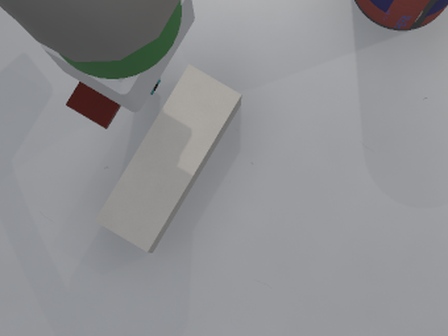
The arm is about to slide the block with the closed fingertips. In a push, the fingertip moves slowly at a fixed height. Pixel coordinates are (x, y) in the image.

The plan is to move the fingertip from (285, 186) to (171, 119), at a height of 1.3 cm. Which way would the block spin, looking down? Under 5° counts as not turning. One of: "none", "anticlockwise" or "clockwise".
anticlockwise
